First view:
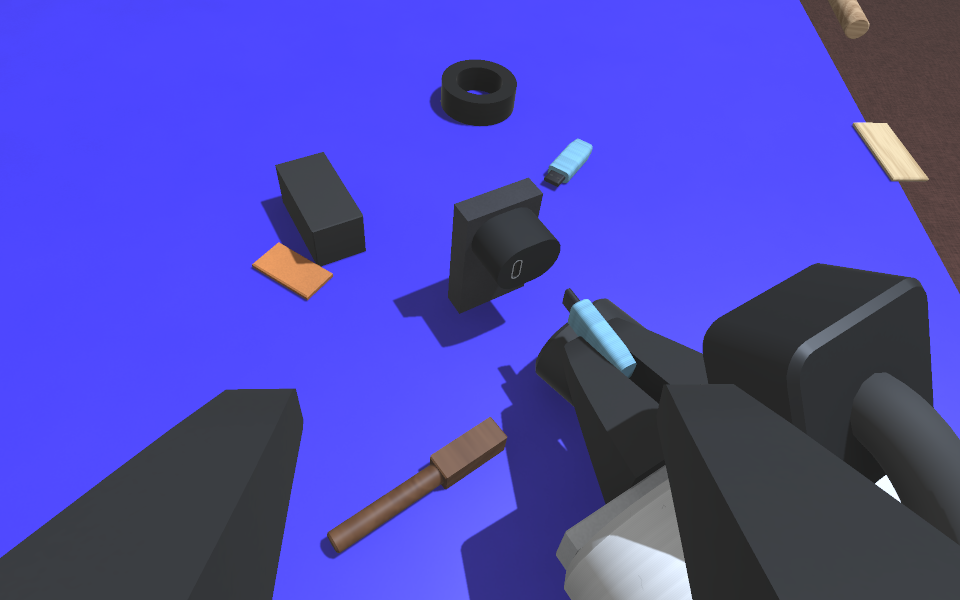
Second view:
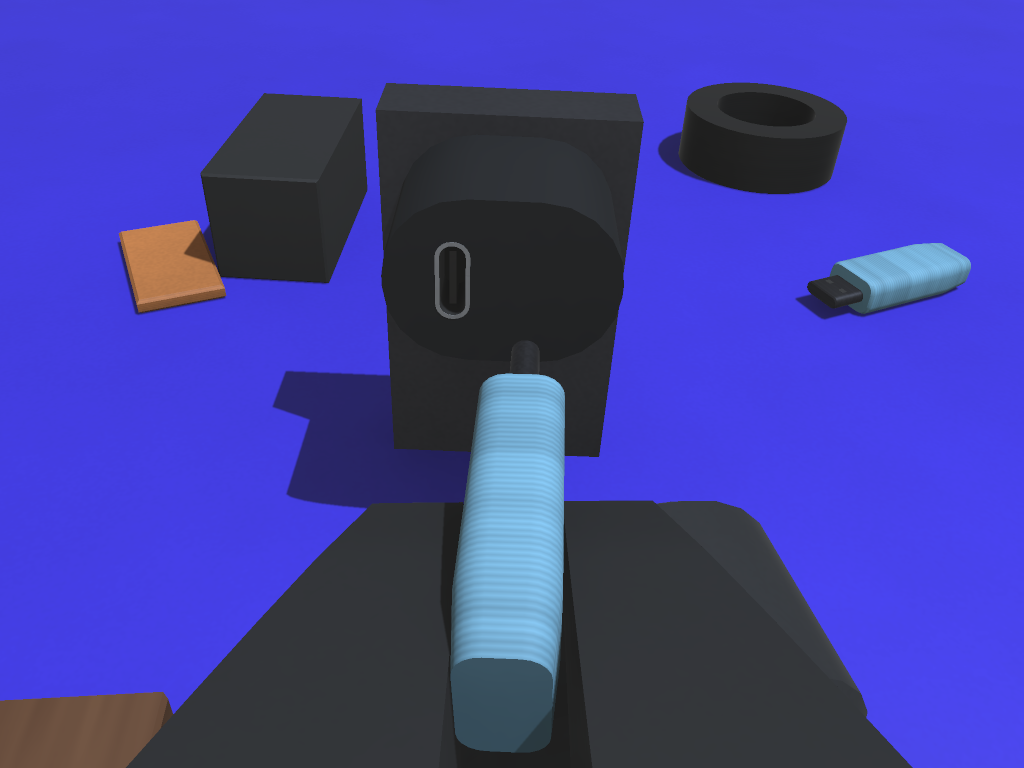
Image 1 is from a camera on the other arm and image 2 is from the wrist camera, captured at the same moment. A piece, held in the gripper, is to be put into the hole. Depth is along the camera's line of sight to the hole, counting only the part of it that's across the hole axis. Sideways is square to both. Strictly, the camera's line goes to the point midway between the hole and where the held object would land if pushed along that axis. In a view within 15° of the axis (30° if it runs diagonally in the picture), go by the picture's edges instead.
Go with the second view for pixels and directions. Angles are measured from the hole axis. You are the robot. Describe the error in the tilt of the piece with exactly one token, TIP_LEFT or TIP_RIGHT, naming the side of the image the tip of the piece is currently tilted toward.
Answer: TIP_RIGHT

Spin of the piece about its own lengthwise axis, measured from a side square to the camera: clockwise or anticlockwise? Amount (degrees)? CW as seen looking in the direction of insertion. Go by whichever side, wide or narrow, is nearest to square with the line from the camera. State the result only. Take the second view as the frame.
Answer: Anticlockwise, 3.2 degrees

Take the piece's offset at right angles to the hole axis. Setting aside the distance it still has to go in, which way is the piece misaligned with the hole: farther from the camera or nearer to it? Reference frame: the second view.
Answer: Nearer

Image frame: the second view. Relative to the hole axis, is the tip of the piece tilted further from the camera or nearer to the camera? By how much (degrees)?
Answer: Nearer, 0.3 degrees

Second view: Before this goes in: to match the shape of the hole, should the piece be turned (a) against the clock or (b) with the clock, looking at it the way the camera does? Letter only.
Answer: b

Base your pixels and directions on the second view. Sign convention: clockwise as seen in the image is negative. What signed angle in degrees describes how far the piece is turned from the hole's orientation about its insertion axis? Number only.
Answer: 2.7
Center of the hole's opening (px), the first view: x=516, y=269
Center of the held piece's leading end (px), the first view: x=566, y=295
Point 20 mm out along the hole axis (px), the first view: x=549, y=310
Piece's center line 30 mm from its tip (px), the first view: x=618, y=363
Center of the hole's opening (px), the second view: x=452, y=281
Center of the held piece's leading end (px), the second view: x=525, y=376
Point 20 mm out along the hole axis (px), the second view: x=436, y=393
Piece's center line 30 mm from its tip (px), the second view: x=506, y=651
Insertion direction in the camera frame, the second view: [0.02, -0.60, 0.80]
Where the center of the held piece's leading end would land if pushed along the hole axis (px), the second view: x=526, y=276
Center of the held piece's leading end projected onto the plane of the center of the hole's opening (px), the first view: x=536, y=259
